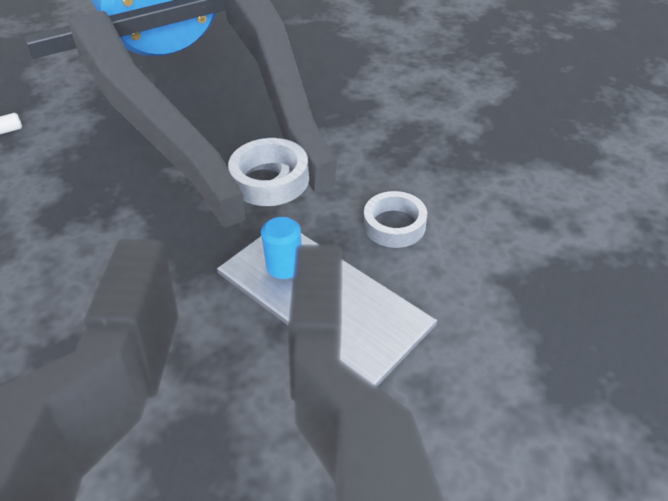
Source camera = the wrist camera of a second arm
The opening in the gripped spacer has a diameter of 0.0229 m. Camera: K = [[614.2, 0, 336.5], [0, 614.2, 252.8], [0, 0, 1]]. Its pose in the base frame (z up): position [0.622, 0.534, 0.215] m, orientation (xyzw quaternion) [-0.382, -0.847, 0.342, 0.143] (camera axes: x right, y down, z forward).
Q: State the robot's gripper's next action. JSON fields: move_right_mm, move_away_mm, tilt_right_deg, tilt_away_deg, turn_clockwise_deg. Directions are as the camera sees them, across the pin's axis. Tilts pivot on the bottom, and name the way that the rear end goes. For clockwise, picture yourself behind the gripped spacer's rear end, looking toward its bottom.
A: {"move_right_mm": 1.6, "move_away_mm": -0.6, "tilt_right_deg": 0, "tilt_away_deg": 0, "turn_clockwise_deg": 0}
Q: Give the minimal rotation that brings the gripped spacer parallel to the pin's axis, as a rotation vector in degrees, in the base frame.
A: [0, 0, 0]
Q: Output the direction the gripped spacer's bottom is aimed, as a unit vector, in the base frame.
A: [0.00, 0.00, -1.00]
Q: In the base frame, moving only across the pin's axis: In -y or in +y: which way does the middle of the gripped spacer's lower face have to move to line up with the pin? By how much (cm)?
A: +y, 0.2 cm
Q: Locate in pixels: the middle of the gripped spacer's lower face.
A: (270, 180)
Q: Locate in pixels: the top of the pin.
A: (280, 227)
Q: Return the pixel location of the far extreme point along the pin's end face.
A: (279, 217)
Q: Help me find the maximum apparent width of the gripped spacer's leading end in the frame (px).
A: 77 px
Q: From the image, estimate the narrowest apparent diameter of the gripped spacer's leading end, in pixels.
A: 49 px
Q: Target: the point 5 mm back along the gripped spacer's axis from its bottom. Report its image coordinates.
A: (269, 170)
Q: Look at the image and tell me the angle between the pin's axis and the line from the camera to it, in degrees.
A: 46.2°
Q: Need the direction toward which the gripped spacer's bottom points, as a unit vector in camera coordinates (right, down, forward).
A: [0.02, 0.69, 0.73]
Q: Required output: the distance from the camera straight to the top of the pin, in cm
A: 26.5 cm
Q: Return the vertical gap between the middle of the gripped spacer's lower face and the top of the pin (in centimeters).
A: 2.6 cm
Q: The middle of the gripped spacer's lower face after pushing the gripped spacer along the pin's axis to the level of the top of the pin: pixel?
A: (276, 226)
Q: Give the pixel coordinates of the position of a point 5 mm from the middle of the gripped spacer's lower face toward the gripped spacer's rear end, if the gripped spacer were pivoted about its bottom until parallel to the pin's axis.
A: (269, 170)
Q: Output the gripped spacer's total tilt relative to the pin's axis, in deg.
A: 0.1°
